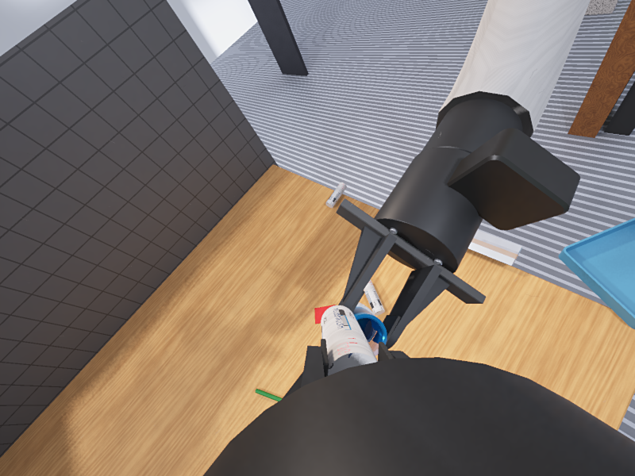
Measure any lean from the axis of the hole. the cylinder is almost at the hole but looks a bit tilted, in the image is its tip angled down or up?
its tip is angled up.
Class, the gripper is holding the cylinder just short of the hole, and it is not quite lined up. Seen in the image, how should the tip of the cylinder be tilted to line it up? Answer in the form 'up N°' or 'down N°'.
down 6°
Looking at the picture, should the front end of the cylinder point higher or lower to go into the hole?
lower
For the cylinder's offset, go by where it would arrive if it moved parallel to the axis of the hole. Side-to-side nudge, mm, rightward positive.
15.3 mm
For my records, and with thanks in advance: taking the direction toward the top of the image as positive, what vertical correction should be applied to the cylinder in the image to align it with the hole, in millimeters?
-7.5 mm
